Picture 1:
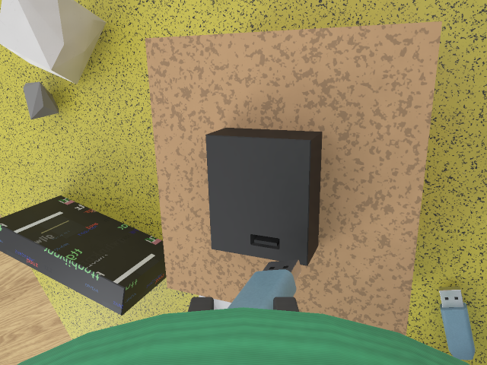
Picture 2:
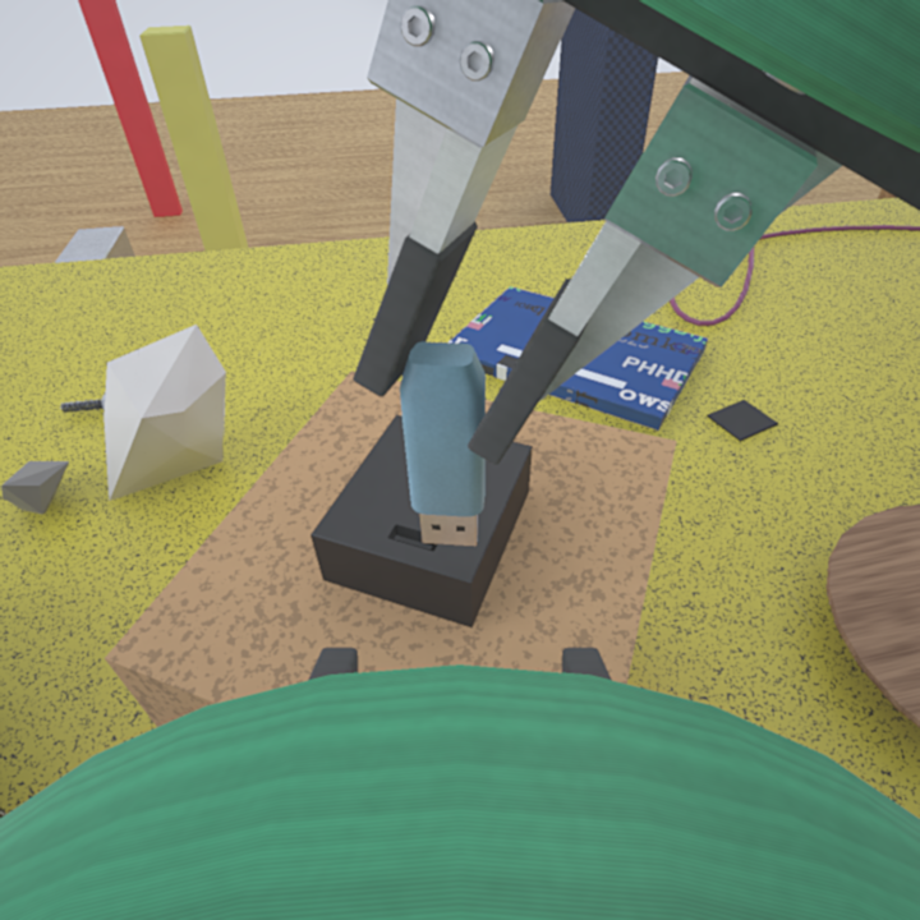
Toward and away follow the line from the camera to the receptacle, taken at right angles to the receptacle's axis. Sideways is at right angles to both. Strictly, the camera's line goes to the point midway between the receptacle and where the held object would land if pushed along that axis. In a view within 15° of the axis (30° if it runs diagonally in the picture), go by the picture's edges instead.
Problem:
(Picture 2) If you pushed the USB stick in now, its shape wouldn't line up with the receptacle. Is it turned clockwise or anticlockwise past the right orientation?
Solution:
It's turned anticlockwise past it.
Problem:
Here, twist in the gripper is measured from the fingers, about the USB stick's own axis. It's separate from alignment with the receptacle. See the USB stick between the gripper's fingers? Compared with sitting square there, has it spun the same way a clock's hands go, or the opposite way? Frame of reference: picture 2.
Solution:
It has spun the opposite way to a clock's hands, by 17°.
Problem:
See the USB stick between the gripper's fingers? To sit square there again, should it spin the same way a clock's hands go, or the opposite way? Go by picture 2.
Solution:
It should spin the same way as a clock's hands, by 17°.
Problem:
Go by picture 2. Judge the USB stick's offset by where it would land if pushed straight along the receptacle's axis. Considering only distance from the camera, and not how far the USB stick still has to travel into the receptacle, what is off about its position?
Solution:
It is too close to the camera
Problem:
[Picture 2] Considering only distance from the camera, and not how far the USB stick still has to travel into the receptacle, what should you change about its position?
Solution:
Move it farther from the camera
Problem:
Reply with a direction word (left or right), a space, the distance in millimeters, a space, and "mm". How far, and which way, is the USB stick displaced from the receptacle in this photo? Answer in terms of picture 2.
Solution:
right 8.3 mm
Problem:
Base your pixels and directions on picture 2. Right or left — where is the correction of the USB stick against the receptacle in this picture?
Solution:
Left
